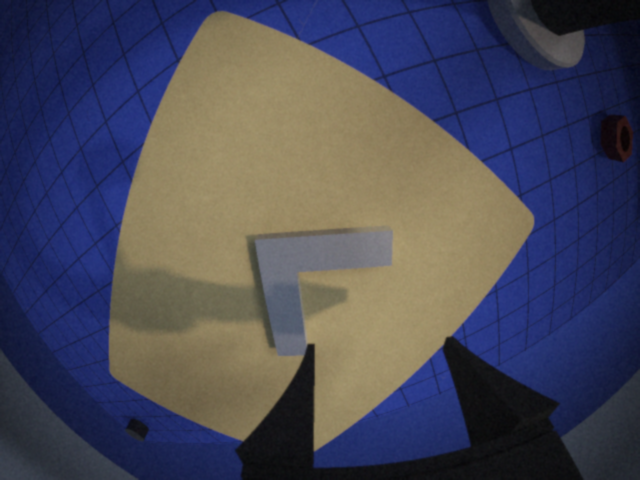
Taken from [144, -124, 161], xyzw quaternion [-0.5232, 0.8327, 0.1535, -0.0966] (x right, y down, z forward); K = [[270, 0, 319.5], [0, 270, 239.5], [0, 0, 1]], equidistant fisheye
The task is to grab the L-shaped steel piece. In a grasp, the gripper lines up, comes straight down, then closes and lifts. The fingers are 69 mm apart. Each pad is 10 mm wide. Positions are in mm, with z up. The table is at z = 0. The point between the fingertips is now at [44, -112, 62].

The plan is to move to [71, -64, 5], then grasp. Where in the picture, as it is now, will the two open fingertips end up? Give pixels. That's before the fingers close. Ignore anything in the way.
[236, 283] and [337, 285]

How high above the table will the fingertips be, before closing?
5 mm

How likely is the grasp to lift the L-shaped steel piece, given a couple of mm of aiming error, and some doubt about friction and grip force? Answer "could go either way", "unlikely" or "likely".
likely
